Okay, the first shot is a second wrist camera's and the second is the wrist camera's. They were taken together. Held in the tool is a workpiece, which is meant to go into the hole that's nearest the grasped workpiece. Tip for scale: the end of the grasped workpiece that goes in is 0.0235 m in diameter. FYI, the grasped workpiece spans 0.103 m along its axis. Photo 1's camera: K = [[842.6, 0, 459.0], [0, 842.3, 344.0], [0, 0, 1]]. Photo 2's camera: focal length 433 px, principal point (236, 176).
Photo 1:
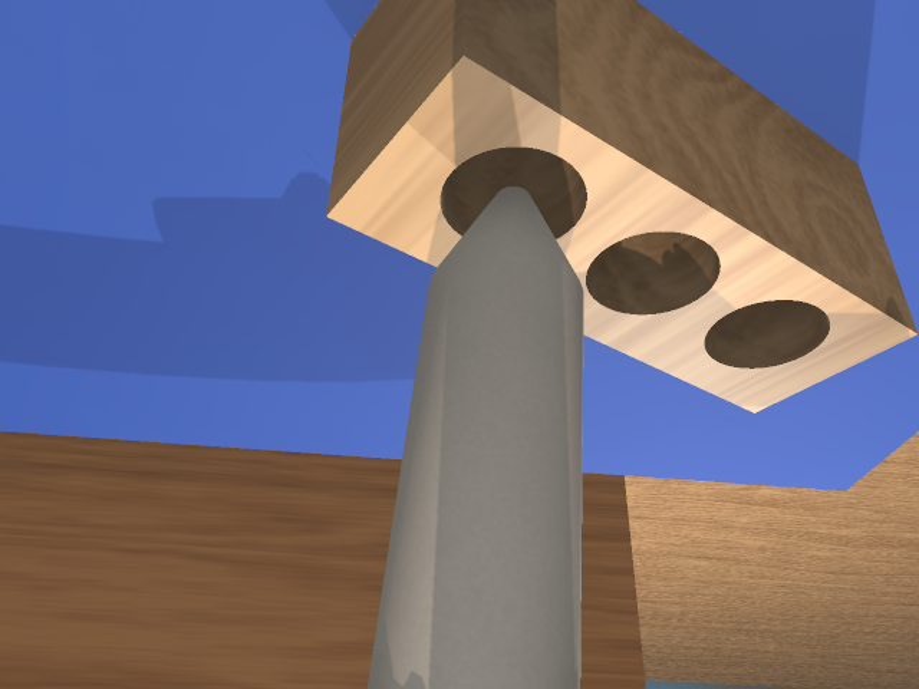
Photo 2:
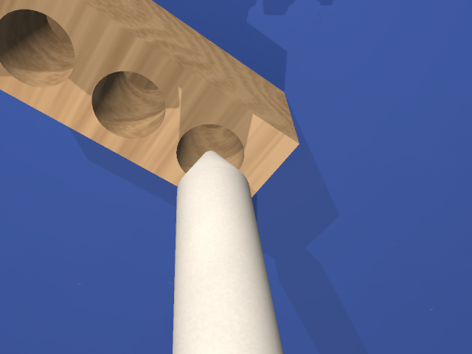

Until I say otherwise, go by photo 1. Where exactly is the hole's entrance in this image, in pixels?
(513, 202)
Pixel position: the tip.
(513, 199)
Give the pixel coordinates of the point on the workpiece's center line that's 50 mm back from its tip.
(491, 465)
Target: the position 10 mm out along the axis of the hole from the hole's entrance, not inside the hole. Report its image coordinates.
(514, 247)
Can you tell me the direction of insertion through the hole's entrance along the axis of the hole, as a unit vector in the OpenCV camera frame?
[0.02, -0.83, 0.56]
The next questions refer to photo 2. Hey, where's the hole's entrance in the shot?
(210, 154)
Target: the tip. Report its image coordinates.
(210, 157)
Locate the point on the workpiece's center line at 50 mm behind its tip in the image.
(219, 257)
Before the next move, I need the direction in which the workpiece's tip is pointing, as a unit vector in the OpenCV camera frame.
[-0.09, -0.57, 0.81]
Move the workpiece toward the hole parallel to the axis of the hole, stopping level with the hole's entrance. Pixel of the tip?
(210, 157)
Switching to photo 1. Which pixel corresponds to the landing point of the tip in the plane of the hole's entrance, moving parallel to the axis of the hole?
(513, 197)
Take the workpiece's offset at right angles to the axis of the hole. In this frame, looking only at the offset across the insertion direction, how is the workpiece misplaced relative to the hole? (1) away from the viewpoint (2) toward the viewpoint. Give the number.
2
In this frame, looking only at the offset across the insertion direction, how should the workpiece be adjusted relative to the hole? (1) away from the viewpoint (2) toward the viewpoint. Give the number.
1
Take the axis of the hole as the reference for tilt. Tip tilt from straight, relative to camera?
2.6° away from the camera.
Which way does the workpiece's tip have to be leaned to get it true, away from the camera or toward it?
Toward
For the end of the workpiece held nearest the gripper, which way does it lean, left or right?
left
